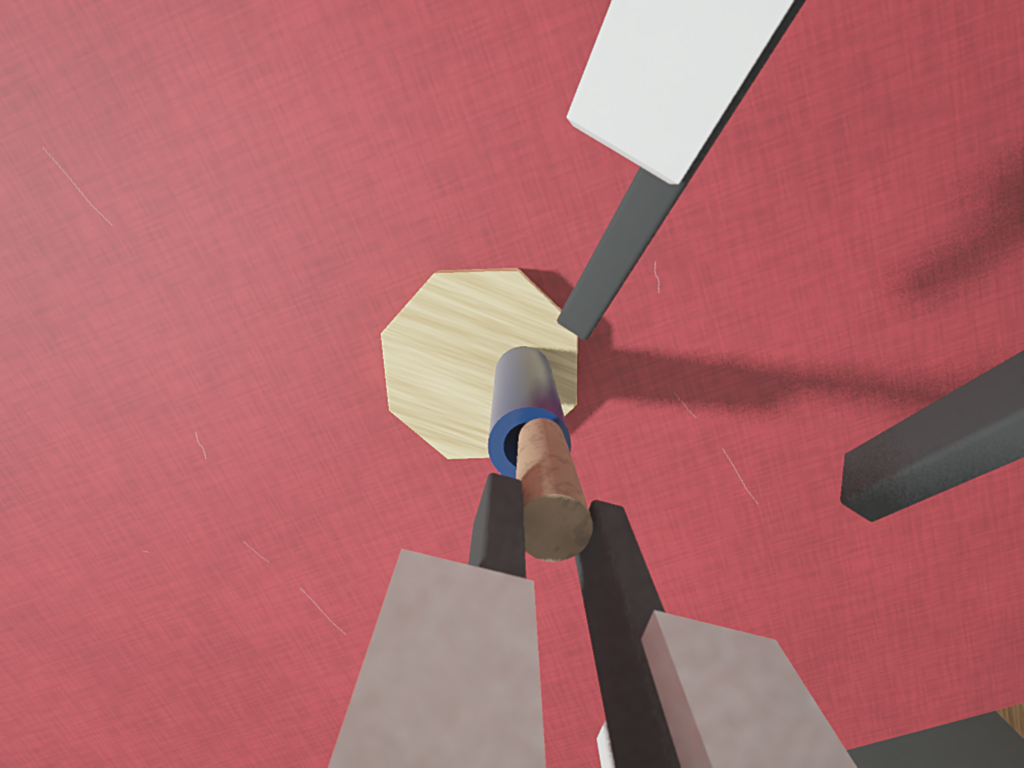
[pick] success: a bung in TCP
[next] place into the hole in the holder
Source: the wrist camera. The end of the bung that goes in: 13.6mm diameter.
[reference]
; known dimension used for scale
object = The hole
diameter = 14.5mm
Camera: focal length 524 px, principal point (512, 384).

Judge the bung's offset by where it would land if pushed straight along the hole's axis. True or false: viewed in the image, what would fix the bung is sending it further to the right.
False
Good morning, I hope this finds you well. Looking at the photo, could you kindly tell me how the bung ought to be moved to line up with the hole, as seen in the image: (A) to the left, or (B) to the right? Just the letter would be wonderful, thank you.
A
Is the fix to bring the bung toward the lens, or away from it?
Away from the lens, 4.5 mm.
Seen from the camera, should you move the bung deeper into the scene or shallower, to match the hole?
Deeper
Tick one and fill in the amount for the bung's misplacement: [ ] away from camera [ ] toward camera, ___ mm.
Toward camera, 4.5 mm
